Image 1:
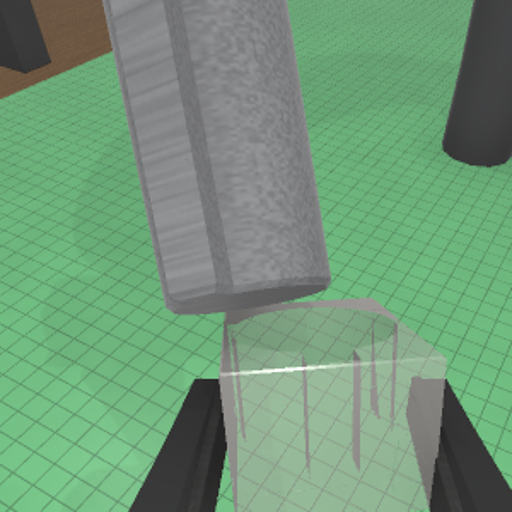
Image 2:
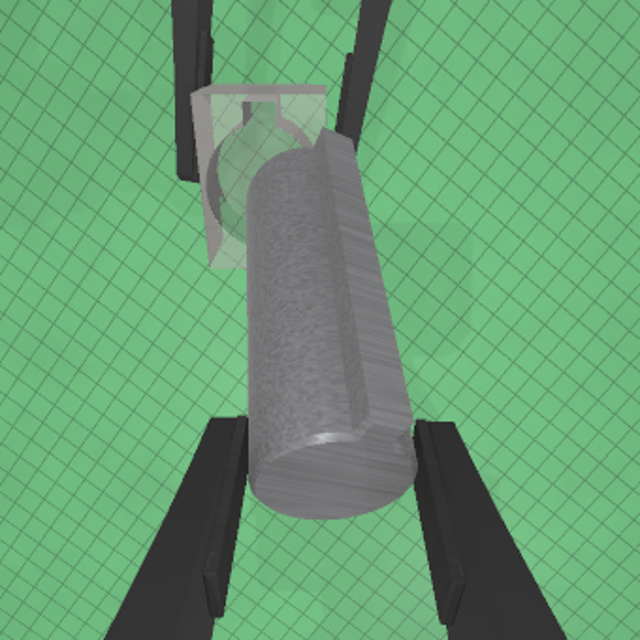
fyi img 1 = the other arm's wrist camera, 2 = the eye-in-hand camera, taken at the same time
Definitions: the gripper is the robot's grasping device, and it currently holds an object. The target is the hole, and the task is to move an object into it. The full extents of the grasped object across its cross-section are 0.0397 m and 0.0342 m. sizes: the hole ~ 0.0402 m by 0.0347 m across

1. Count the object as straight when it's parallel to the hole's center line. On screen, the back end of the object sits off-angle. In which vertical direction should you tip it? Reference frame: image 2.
Up

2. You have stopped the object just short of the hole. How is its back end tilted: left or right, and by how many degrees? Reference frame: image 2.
Right, 5.5°

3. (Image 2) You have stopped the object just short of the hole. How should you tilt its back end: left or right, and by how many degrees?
Left, 5.5°

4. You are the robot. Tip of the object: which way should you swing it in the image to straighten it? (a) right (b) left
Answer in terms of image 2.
a

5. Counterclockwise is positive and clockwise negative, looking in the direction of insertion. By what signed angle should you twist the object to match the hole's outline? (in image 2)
+23.6°

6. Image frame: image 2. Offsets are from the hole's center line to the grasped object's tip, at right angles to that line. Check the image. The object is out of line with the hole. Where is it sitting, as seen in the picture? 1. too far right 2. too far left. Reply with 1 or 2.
1

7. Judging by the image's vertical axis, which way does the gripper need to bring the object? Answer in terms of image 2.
Up
